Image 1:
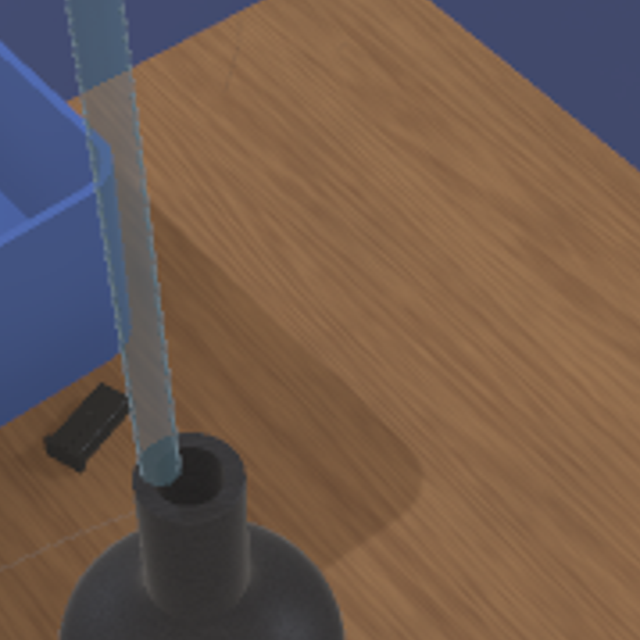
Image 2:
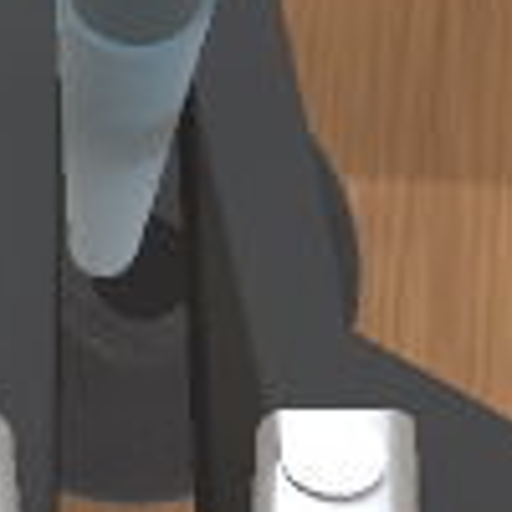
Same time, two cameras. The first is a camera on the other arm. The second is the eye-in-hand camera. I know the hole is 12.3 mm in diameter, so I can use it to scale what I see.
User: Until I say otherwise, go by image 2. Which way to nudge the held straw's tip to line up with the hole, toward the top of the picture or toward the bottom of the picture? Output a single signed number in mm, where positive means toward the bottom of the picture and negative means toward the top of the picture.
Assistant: +2

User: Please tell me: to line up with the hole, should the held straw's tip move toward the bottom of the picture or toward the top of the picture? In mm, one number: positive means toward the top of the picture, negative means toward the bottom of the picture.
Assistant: -2

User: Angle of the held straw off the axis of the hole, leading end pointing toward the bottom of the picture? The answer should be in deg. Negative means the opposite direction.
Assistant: +2

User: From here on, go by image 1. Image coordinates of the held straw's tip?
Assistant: (160, 469)

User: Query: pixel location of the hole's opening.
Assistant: (188, 476)

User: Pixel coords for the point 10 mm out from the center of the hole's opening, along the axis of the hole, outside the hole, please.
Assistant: (186, 440)

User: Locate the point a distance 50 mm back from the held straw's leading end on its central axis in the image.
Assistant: (129, 248)

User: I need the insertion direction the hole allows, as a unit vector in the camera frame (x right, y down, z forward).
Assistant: [0.02, 0.50, 0.86]

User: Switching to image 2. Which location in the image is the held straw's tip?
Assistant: (103, 241)

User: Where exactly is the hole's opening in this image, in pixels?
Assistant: (147, 260)

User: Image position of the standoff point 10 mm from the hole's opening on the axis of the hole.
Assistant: (150, 257)

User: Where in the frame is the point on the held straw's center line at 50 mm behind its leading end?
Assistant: (109, 195)

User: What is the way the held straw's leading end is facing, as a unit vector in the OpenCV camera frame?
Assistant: [-0.03, 0.21, 0.98]

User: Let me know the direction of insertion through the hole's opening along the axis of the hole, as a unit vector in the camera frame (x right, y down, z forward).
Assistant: [-0.03, 0.17, 0.98]

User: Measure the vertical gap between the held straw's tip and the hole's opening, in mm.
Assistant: 5 mm

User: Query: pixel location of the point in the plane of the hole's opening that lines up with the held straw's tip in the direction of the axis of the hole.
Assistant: (103, 243)

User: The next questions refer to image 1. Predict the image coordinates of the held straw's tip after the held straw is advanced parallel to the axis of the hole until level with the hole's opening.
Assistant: (161, 485)
